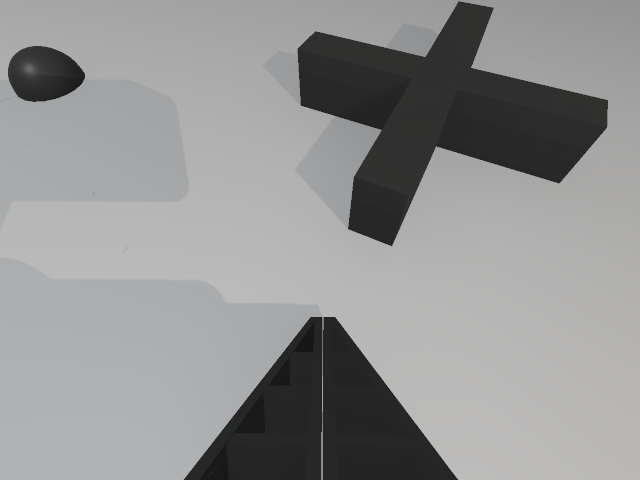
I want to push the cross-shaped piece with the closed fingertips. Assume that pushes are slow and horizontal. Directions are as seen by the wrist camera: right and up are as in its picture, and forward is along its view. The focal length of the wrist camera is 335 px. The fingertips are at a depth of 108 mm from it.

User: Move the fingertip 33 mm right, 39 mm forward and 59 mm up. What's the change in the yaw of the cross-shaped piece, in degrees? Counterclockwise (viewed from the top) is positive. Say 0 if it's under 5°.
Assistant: 0
